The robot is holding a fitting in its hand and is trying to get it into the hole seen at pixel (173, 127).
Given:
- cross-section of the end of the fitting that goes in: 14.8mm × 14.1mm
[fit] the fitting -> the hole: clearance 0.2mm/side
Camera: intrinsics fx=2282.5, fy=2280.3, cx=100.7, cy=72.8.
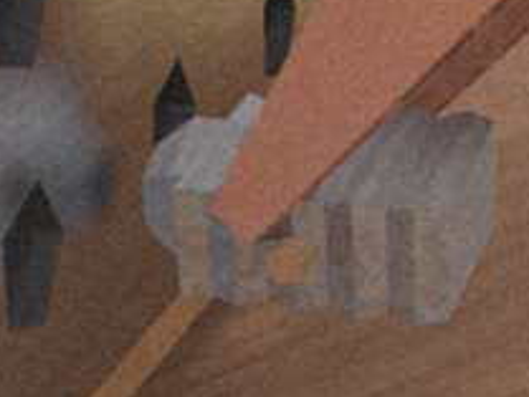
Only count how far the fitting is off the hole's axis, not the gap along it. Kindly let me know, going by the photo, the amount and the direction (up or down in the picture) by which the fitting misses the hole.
Down, 6.7 mm
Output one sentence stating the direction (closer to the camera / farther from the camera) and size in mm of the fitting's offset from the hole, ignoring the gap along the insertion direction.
The fitting is 13.0 mm closer to the camera.
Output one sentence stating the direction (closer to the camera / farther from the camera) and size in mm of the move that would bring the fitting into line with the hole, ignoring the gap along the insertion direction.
Move it 13.0 mm farther from the camera.
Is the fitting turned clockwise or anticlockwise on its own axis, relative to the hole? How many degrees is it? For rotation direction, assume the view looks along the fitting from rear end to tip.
Anticlockwise, 5°
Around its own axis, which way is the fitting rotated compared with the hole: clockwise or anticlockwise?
Anticlockwise
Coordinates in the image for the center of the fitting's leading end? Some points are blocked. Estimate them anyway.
x=155, y=186
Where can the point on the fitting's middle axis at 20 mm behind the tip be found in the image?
x=337, y=204
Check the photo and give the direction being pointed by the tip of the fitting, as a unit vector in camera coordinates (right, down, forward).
[-0.93, -0.07, 0.35]
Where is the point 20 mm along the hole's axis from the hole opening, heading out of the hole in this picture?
x=345, y=142
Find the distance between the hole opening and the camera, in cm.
25.7 cm
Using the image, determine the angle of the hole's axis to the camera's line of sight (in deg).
71°
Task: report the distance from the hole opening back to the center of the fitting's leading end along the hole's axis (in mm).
3.0 mm
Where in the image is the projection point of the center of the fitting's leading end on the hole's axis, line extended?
x=198, y=129
